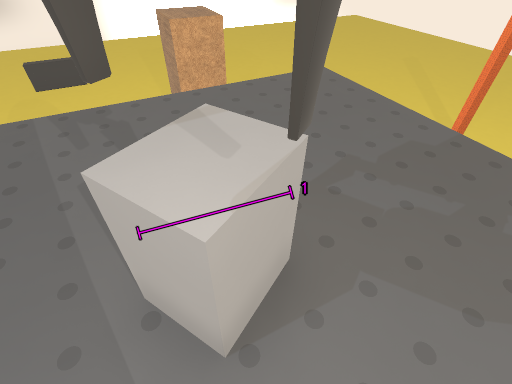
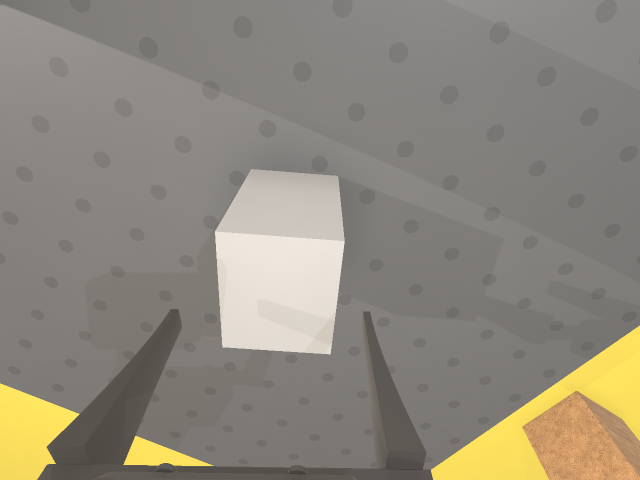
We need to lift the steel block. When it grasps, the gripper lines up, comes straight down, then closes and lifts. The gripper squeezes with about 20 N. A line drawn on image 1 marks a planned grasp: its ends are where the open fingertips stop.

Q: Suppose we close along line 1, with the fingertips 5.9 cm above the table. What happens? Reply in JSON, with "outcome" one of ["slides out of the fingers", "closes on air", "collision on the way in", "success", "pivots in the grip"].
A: {"outcome": "collision on the way in"}

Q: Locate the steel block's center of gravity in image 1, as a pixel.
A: [215, 228]
